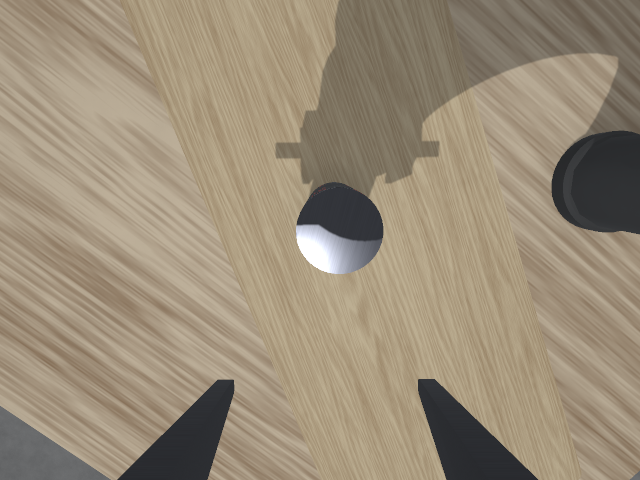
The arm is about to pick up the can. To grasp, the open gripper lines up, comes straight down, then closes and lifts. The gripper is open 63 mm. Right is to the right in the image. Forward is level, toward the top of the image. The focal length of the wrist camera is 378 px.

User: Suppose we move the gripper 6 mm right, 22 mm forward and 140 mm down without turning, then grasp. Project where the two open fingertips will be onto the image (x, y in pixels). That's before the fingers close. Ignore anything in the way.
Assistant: (288, 244) and (378, 244)

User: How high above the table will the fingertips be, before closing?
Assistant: 101 mm

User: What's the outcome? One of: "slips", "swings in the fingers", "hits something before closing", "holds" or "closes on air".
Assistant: holds

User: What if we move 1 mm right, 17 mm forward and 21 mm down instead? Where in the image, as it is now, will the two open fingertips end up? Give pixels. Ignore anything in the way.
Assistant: (247, 314) and (408, 313)

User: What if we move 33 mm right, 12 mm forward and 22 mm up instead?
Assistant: (330, 388) and (557, 387)

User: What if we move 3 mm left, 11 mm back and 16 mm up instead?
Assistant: (212, 444) and (417, 444)
